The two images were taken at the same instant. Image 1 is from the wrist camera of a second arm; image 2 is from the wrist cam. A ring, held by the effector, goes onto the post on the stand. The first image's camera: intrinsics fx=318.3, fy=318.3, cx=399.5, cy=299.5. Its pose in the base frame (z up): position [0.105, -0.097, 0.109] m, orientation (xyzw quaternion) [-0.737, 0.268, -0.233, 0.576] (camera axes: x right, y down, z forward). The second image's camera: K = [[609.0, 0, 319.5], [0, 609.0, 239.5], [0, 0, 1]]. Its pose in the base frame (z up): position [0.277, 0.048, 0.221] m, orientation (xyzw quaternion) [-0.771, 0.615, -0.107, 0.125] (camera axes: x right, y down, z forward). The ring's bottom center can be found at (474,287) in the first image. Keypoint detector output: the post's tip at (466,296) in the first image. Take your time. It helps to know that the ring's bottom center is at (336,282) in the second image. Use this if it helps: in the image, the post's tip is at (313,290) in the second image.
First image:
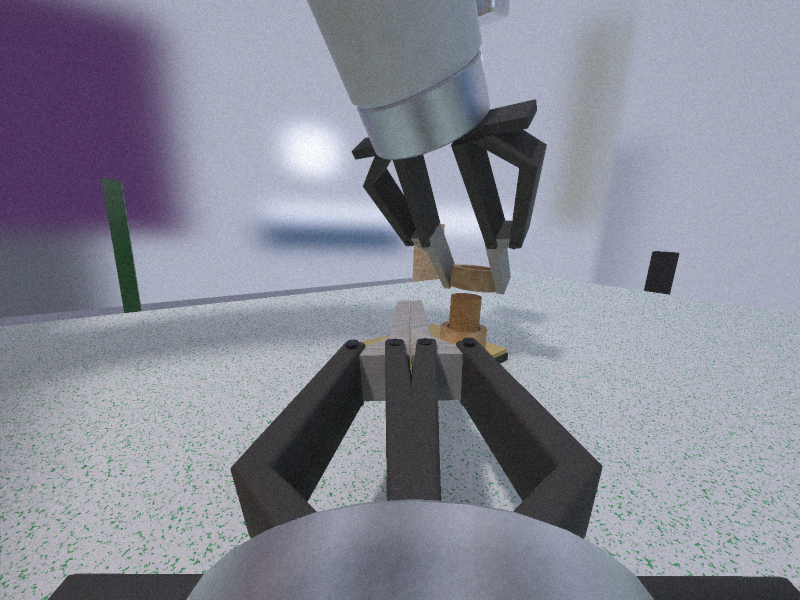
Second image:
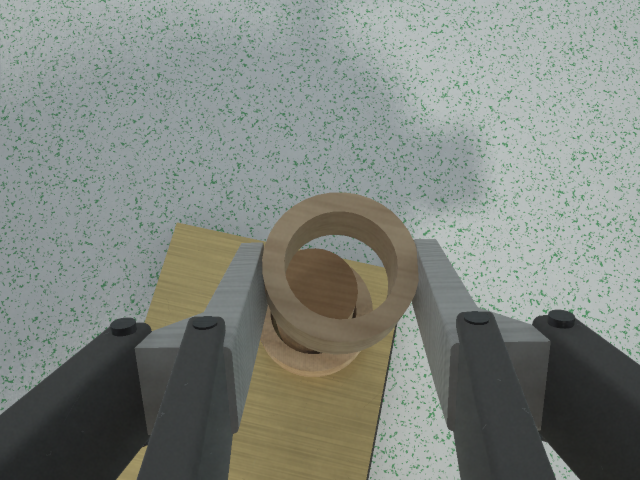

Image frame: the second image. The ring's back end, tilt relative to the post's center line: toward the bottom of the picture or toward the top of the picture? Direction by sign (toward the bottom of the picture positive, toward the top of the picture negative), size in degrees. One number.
-2
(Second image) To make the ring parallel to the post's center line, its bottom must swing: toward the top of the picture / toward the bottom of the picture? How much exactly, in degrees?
2° up
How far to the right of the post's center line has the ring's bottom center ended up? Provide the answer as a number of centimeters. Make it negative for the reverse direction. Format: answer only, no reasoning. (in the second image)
0.62
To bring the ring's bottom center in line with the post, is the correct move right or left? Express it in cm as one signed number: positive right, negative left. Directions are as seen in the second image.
-0.62
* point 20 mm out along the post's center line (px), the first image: (468,272)
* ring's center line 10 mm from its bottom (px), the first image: (476,275)
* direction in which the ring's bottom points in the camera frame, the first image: [-0.08, 0.97, 0.22]
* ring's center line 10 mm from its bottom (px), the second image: (339,271)
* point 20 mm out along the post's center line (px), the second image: (313,270)
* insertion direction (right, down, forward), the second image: [-0.01, 0.33, 0.95]
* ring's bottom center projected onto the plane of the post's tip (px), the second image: (335,290)
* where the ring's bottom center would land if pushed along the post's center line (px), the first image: (473,297)
